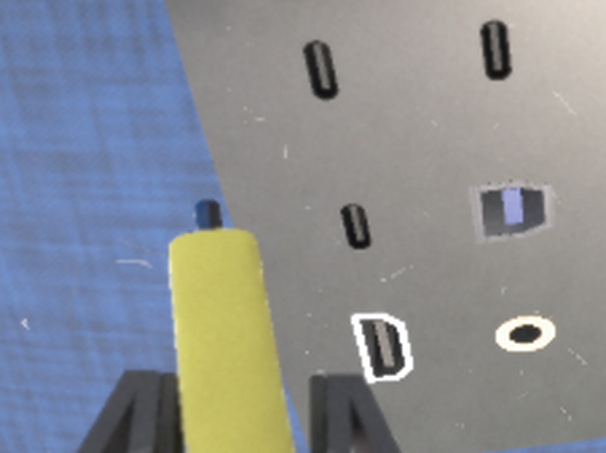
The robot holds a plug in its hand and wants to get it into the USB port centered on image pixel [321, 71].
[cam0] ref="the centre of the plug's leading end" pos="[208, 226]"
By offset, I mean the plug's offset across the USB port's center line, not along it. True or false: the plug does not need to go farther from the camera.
True

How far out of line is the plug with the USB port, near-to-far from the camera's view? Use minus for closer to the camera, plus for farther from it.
+4 mm

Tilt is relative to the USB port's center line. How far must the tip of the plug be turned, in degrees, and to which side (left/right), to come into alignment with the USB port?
12 degrees, right

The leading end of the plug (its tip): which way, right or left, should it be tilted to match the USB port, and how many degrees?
Right, 12°

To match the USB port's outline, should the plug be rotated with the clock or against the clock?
against

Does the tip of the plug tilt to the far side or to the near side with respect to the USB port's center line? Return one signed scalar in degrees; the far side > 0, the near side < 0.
3

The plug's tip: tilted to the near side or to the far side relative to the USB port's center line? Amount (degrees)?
Far side, 3 degrees

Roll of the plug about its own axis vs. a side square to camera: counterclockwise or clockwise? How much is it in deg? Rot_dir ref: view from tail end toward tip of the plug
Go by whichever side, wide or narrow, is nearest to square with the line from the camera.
Clockwise, 2 degrees

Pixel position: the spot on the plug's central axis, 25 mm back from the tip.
[235, 429]

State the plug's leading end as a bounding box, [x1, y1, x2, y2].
[194, 197, 222, 253]

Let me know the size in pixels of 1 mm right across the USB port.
9.0

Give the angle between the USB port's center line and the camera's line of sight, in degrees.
39 degrees

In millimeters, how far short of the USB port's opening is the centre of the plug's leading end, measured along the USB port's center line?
22 mm

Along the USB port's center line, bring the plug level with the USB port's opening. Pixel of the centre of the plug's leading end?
[233, 89]
